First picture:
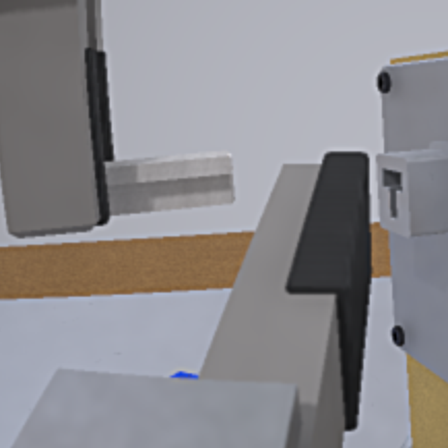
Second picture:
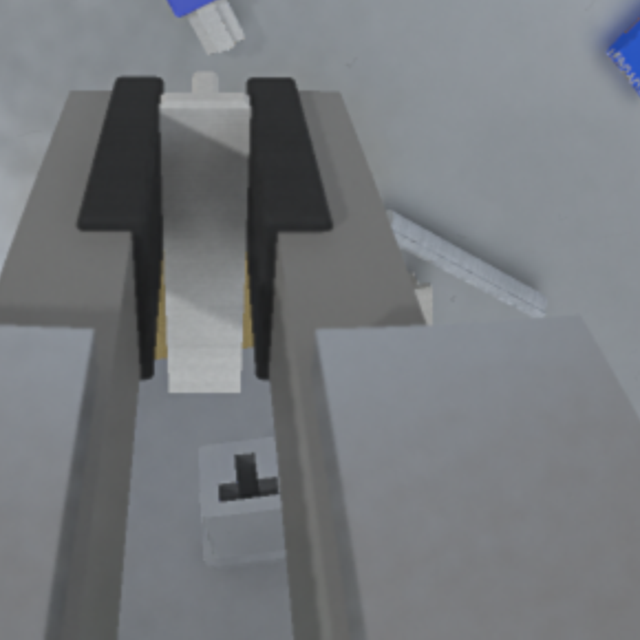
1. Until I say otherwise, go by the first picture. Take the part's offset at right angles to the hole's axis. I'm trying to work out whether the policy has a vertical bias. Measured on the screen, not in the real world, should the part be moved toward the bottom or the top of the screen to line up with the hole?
Bottom

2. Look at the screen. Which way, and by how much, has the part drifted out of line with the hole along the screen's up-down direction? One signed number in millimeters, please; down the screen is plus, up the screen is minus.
-8.1 mm

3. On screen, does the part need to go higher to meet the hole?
No

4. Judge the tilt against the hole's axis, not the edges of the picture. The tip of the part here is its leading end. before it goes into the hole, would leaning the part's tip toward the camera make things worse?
yes

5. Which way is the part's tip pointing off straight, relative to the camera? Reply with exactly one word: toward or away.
toward

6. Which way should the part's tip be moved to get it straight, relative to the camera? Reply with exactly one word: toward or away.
away

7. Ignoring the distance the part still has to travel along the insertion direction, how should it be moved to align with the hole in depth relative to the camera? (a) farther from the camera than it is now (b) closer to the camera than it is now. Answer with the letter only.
a

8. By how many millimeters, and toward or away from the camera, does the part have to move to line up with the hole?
4.5 mm away from the camera.

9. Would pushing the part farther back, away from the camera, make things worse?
No
